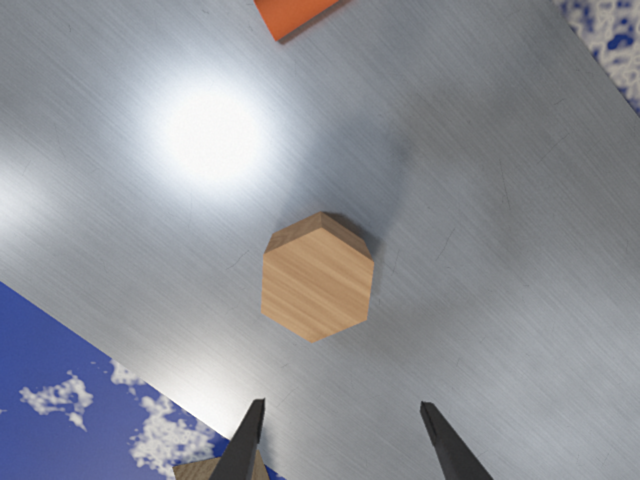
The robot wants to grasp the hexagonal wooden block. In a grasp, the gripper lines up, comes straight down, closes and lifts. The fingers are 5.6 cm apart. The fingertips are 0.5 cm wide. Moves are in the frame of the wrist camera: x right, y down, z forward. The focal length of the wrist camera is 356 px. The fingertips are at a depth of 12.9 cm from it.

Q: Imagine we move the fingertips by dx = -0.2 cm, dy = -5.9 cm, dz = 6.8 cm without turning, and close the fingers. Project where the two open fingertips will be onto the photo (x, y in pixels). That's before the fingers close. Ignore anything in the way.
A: [280, 239] and [381, 242]

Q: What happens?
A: A finger hits the hexagonal wooden block on the way in.

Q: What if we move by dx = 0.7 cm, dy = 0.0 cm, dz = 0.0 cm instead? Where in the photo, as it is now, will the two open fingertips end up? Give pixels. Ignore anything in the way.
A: [285, 403] and [439, 406]

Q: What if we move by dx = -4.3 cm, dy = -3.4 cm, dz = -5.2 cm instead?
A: [25, 357] and [288, 362]

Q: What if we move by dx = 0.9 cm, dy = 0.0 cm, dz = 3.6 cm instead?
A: [296, 367] and [416, 369]

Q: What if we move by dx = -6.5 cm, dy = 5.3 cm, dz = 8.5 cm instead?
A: [178, 426] and [272, 428]

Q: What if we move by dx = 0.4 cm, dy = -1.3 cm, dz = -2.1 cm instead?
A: [268, 390] and [452, 394]
